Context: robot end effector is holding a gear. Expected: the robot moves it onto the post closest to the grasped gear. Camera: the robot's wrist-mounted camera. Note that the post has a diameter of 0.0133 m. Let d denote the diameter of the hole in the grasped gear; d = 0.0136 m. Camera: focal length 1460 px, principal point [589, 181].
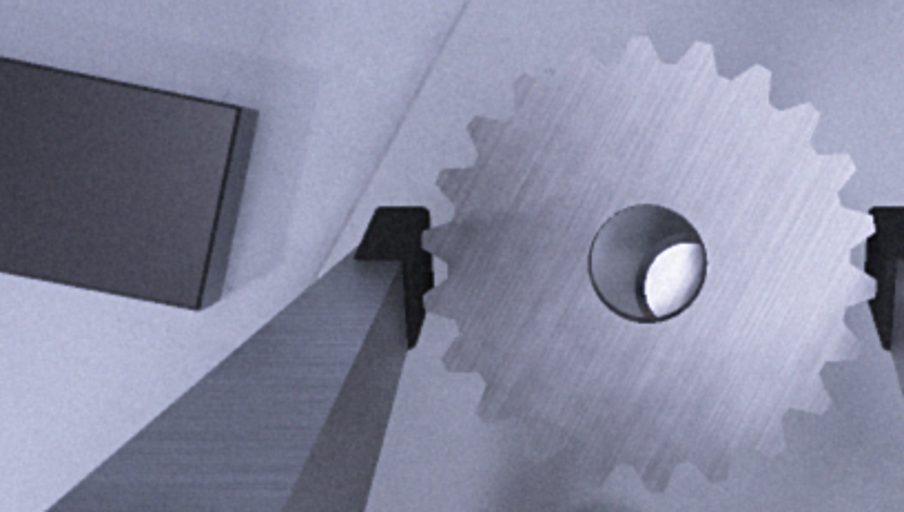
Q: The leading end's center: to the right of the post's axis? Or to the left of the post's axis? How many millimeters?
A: left, 5.1 mm
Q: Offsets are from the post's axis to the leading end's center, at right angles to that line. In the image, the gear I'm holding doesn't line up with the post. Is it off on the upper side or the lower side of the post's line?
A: upper
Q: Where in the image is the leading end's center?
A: [647, 261]
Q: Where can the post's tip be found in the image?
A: [689, 287]
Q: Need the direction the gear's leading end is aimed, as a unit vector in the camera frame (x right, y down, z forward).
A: [0.04, 0.03, 1.00]
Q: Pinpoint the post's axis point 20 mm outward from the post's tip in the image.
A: [695, 291]
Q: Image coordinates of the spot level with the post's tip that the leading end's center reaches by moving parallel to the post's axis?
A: [647, 261]
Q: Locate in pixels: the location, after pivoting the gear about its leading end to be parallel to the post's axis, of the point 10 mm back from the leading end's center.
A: [647, 261]
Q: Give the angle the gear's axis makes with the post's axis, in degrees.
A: 1°
